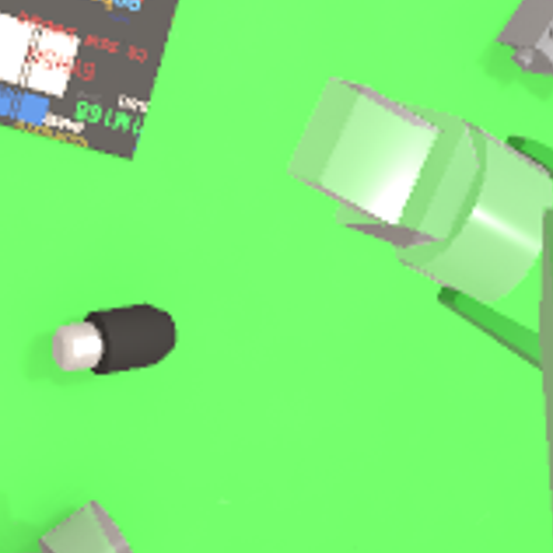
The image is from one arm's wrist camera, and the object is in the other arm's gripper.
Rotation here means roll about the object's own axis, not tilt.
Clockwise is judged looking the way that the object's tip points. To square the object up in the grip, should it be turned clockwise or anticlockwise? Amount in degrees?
clockwise, 1°
